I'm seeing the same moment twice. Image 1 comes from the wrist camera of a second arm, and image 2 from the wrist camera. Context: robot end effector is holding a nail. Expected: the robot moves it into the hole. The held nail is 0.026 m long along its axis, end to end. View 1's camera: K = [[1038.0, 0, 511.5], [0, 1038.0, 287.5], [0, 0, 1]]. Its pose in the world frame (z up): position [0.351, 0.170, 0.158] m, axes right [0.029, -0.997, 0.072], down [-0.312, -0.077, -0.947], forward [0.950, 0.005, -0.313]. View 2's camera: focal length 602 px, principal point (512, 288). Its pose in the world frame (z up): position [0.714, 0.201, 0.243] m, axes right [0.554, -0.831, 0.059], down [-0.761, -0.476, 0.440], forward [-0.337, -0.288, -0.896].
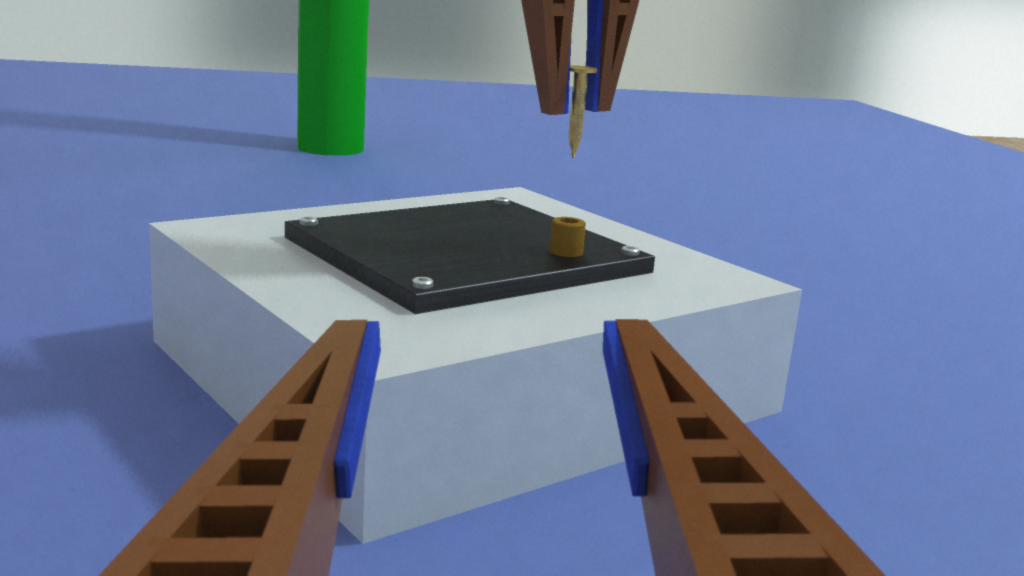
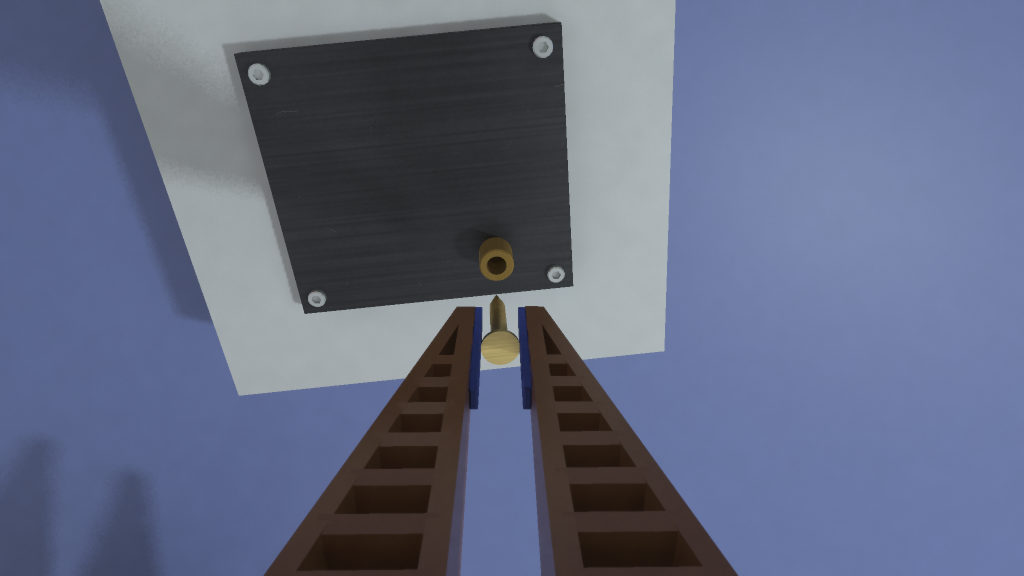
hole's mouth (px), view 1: (569, 220)
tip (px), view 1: (573, 157)
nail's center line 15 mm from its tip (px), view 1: (577, 107)
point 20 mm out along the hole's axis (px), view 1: (575, 155)
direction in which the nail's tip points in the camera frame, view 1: [-0.07, 0.95, 0.31]
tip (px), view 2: (496, 296)
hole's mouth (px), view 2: (496, 265)
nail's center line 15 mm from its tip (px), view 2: (498, 323)
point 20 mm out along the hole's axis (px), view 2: (499, 296)
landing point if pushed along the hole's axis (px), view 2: (494, 266)
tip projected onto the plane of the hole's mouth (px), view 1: (567, 221)

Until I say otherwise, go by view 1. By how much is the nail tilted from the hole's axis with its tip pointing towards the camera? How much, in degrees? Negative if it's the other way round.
0

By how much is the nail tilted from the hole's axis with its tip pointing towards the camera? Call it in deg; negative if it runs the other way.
0

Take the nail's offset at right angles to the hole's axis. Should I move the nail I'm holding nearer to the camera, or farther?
I should move it farther.

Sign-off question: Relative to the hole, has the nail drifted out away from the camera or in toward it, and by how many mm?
In toward the camera, 0.7 mm

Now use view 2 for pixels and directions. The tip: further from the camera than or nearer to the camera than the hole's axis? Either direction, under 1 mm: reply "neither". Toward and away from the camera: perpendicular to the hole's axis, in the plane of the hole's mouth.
neither

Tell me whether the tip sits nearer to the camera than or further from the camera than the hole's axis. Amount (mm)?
further, 0.2 mm
